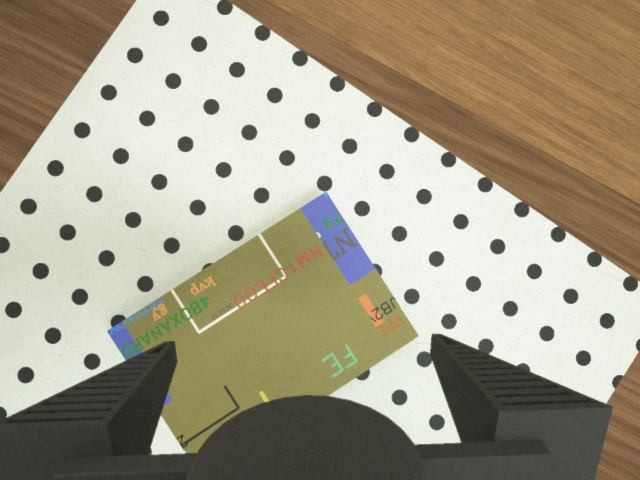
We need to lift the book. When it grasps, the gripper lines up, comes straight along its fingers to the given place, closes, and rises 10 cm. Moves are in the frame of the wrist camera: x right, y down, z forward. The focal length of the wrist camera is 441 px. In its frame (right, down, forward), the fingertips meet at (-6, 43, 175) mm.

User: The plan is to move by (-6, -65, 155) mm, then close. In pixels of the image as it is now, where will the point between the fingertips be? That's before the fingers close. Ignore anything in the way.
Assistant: (304, 209)

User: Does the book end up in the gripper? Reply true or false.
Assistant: false

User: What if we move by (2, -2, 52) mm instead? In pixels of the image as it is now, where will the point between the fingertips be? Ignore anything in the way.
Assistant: (311, 320)

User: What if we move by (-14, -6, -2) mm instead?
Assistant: (269, 333)
